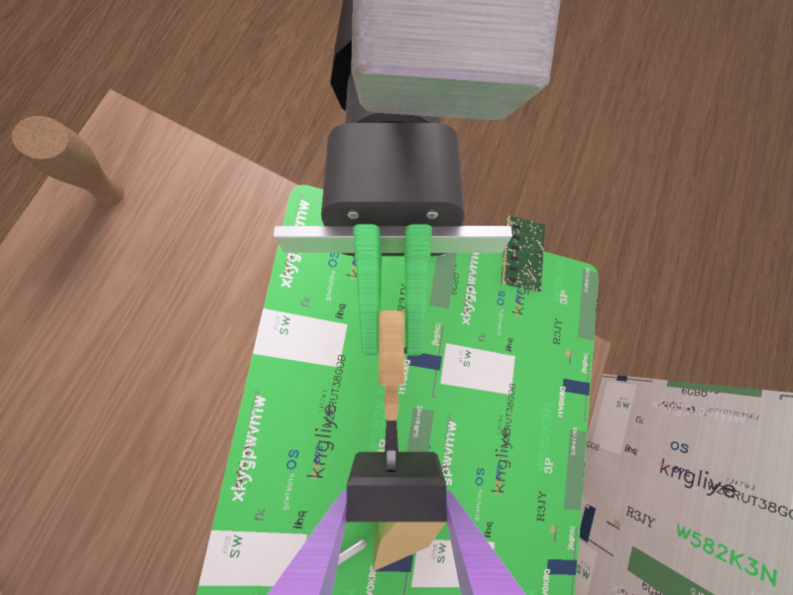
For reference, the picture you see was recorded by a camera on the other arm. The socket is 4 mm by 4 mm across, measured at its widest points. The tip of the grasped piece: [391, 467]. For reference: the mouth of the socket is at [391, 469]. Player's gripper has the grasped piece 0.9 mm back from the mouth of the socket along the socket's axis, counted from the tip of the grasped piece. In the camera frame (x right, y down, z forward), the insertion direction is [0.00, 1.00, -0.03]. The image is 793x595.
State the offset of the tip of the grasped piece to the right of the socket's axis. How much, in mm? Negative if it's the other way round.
0.0

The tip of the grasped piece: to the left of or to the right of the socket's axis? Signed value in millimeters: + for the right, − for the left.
0.0

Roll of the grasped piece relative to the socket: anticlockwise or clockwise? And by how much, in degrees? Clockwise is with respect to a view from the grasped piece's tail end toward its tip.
Unclear from this view: probably between 33.0 deg clockwise and 22.0 deg anticlockwise. A closer look or another angle would help.

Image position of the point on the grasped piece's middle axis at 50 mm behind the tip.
[391, 345]

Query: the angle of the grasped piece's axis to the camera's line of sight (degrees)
66.7 deg

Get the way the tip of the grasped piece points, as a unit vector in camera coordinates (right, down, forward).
[0.00, 1.00, -0.03]

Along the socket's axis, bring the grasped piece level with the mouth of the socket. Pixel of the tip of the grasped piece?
[391, 469]

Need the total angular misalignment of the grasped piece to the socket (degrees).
0.0 deg
